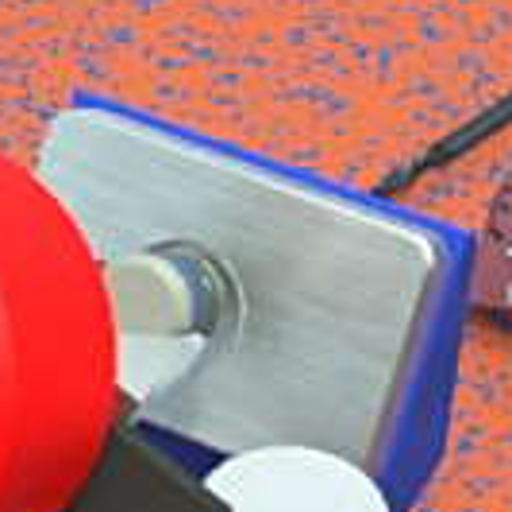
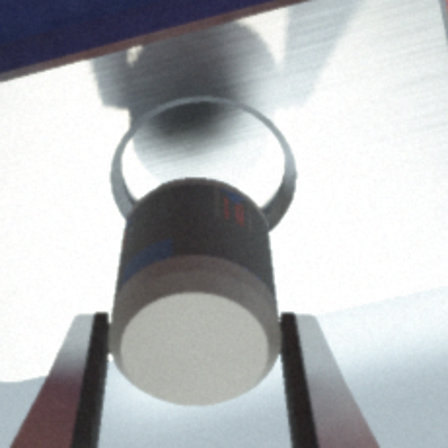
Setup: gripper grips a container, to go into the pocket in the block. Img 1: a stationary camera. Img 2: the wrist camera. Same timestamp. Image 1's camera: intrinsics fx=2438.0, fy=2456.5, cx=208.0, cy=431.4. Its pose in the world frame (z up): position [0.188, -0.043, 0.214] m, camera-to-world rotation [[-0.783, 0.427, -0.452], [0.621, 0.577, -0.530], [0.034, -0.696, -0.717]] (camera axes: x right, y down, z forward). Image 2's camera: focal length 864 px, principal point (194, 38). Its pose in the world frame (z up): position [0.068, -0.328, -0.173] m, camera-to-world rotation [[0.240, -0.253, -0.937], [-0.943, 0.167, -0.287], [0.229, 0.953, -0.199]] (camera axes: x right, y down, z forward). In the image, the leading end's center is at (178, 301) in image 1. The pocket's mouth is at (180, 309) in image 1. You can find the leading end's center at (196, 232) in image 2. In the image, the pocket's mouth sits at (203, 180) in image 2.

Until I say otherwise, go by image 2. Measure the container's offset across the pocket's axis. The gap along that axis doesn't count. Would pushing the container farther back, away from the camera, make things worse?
Yes
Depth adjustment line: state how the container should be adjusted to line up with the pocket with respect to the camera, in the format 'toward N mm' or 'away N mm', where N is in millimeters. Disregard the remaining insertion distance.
toward 4 mm
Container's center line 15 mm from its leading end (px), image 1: (153, 306)
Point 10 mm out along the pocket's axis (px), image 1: (163, 312)
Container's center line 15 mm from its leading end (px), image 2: (195, 293)
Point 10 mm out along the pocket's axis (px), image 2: (203, 214)
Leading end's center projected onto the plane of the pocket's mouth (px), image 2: (196, 200)
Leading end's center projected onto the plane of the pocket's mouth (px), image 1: (193, 298)
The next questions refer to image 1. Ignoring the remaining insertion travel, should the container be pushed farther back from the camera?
Yes.
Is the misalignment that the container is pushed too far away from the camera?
No
